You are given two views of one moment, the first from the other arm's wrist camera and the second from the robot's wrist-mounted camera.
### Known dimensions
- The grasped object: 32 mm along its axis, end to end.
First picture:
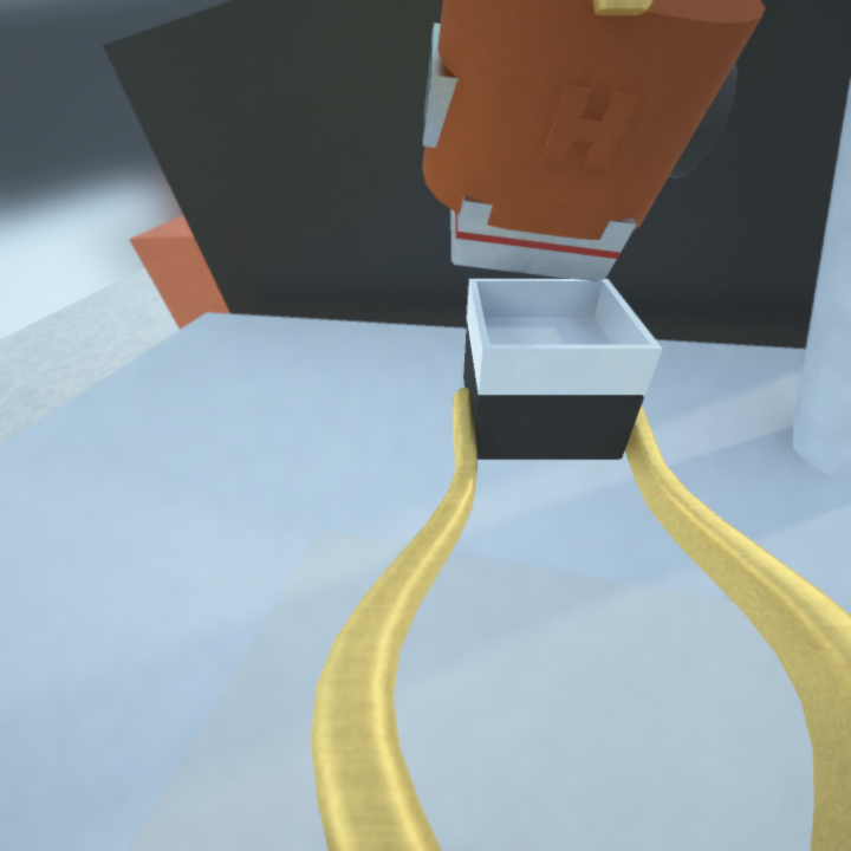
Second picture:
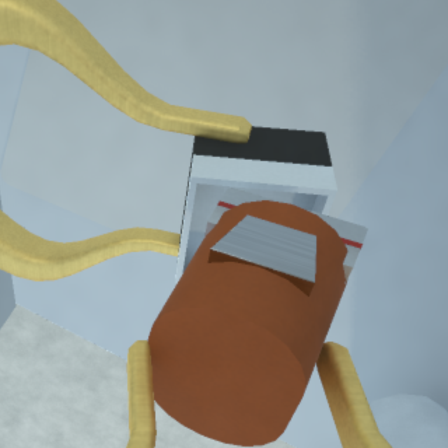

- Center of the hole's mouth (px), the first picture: [553, 309]
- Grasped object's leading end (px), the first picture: [520, 227]
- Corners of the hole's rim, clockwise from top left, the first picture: [476, 281], [603, 281], [650, 344], [489, 344]
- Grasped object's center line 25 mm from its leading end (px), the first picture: [582, 46]
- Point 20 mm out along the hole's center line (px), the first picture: [576, 184]
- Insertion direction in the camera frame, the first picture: [0.00, 0.77, 0.63]
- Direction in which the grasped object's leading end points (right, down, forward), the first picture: [-0.13, 0.52, 0.84]
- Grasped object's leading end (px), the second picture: [280, 256]
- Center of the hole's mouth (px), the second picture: [247, 243]
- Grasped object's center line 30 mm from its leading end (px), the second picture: [221, 375]
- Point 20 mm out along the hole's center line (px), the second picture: [249, 307]
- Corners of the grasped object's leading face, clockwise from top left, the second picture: [232, 187], [364, 226], [321, 316], [213, 279]
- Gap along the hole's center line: 13 mm
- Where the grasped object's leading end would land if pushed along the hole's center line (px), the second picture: [276, 217]
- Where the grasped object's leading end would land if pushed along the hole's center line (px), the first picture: [511, 298]
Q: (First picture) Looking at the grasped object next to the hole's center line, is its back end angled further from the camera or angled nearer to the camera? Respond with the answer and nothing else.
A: Nearer
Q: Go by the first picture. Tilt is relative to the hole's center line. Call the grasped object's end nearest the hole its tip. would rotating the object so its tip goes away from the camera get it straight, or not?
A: no
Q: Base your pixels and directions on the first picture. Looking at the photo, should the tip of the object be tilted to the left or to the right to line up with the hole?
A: To the right.
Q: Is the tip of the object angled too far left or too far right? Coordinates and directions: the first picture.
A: Too far left
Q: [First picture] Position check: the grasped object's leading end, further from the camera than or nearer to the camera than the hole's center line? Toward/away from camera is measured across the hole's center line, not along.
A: Further
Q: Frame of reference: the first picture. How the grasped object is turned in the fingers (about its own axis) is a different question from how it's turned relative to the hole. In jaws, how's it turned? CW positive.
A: -3°
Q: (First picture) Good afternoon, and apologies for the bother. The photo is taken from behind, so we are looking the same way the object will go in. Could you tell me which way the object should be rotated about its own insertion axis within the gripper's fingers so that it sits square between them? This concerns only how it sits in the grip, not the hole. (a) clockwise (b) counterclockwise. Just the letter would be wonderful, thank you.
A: a
